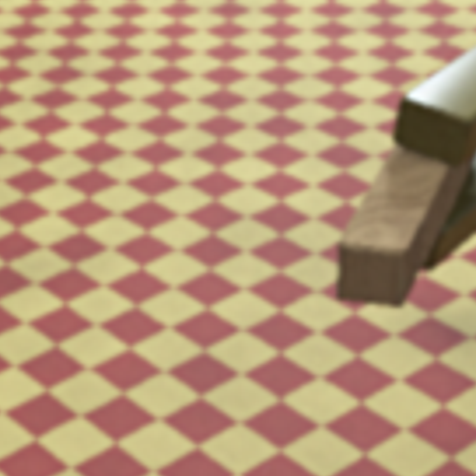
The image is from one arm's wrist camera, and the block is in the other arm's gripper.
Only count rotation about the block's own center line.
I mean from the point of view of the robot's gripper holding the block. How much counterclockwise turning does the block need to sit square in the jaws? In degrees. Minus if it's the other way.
8
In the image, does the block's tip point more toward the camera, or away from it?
Toward
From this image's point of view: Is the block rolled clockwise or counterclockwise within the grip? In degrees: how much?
Counterclockwise, 8°
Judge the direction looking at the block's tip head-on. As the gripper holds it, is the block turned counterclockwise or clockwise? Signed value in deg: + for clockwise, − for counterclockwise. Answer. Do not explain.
-8
